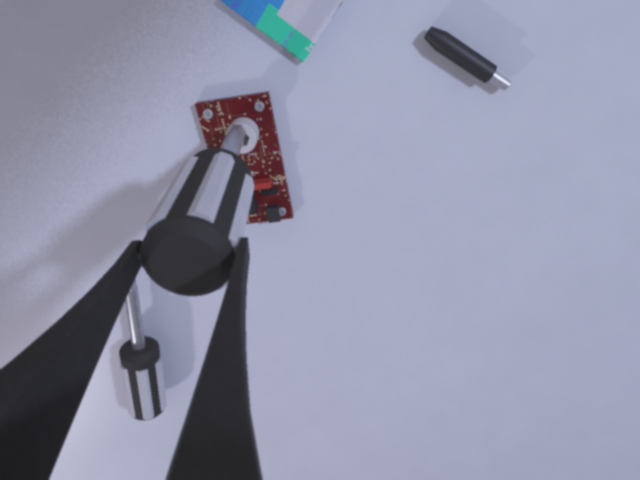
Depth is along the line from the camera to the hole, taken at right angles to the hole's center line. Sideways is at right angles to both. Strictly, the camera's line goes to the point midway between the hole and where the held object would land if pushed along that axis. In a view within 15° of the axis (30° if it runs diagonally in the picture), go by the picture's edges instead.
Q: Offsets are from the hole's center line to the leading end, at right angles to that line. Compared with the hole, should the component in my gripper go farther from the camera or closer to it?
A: It should go farther from the camera.

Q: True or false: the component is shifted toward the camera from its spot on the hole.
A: True

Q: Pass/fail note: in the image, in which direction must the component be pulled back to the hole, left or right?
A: Right

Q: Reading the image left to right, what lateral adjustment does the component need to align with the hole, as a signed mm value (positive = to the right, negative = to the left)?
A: +2.9 mm

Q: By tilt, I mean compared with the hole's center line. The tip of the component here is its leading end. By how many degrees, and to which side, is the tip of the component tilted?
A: 2.3° to the left

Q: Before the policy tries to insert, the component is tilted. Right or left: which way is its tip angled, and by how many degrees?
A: Left, 2.3 degrees

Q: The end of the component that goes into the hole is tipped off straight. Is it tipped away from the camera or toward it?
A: away

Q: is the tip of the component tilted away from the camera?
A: yes

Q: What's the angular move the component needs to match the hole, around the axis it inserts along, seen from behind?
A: 7.8 degrees counterclockwise
